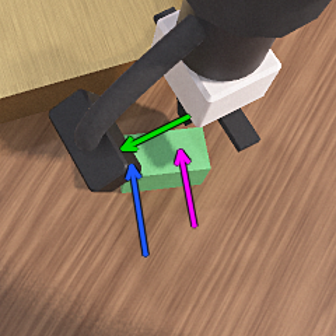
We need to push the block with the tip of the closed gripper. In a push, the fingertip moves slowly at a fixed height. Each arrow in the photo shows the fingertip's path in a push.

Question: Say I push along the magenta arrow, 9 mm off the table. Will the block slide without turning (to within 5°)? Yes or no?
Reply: No
